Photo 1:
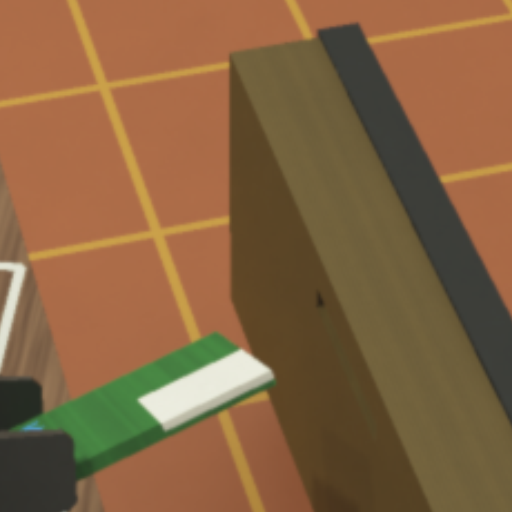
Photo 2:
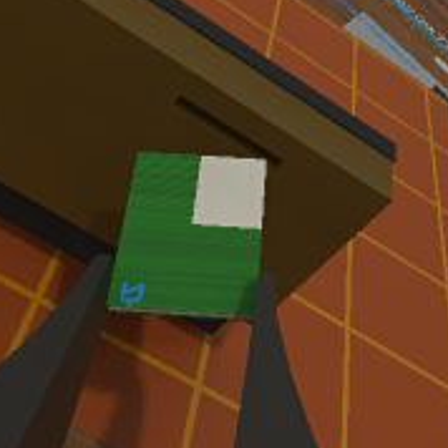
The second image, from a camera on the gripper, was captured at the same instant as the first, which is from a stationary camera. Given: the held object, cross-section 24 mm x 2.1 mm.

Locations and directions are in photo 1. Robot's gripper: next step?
Swing the held object's back end 14° up in the image, pivoting on its leading end. Twist it 32° clockwise, as seen from its back end. Move the held object 0.36 cm down in the image and 0.22 cm toward the camera. Then push it straight in.
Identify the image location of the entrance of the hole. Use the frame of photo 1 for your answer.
(345, 363)
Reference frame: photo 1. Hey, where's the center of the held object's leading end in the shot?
(245, 356)
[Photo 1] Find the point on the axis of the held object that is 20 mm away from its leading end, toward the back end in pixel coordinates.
(109, 422)
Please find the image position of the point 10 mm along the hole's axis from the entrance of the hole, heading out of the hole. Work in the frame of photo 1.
(272, 378)
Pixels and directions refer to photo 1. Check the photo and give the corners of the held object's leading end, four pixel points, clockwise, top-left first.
(217, 330), (271, 369), (277, 384), (222, 344)
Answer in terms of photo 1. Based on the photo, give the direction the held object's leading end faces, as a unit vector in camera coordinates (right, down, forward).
[0.88, -0.44, 0.17]
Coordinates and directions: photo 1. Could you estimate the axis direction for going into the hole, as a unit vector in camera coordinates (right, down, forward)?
[0.96, -0.20, 0.19]
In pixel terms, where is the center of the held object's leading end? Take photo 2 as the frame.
(202, 158)
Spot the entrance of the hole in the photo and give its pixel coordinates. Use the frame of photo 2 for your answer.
(228, 133)
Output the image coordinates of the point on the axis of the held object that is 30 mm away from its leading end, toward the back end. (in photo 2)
(182, 302)
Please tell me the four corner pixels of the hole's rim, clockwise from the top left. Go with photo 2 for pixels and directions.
(180, 95), (283, 160), (273, 171), (171, 106)
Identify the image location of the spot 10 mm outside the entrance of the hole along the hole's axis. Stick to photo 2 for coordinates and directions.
(220, 164)
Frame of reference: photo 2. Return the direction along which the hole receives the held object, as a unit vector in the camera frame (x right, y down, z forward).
[0.11, -0.51, 0.85]
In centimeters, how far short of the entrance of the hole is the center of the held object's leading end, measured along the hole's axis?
1.25 cm
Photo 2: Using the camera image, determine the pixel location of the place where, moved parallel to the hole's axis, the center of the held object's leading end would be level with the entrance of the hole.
(213, 121)
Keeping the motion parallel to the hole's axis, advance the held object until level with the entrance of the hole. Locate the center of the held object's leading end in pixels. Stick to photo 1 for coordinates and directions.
(336, 338)
